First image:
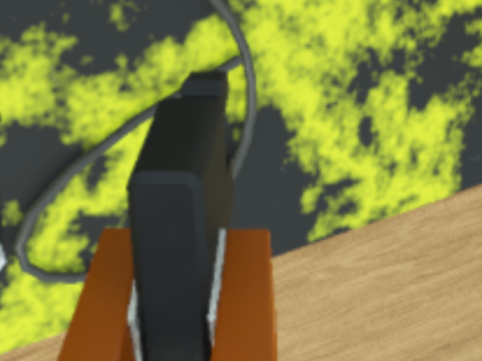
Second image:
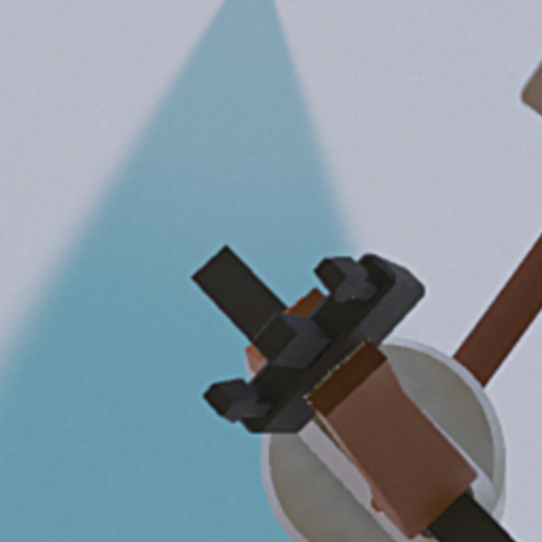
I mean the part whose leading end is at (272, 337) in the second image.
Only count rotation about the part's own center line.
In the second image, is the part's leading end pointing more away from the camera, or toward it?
Toward

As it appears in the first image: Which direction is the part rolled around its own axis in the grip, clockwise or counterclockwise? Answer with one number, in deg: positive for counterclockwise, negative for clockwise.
0
